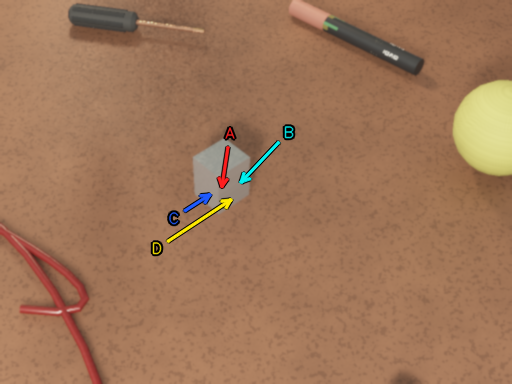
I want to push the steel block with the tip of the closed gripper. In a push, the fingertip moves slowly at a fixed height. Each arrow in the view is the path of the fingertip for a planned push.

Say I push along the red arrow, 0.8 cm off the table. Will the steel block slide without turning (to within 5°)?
Yes

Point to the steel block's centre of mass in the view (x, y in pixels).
[221, 176]
